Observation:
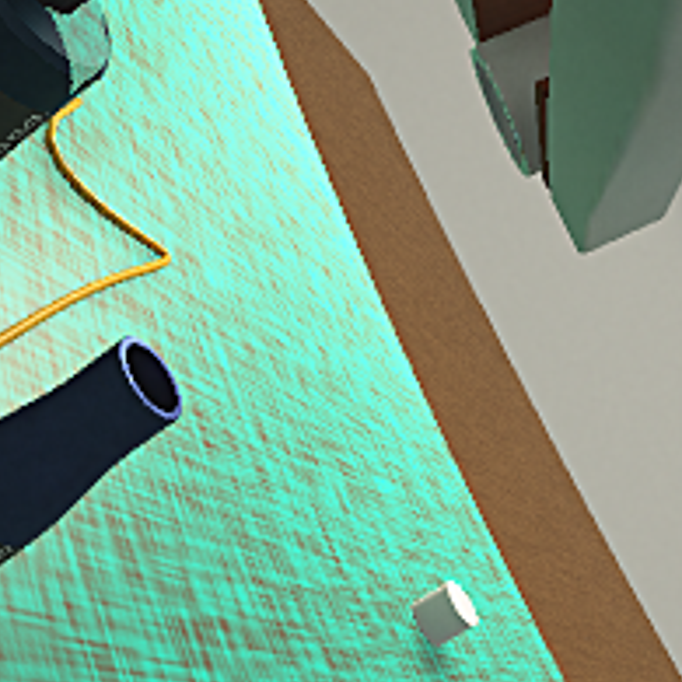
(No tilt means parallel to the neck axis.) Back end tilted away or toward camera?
away
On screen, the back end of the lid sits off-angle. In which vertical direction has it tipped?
Down
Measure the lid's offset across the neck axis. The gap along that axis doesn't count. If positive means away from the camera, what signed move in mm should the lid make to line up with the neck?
+6 mm
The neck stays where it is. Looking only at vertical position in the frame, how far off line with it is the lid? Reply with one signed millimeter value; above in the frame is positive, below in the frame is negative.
+3 mm
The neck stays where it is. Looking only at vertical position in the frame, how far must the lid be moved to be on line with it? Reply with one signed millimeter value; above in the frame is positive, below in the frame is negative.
-3 mm
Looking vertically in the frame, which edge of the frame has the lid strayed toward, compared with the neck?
The top edge
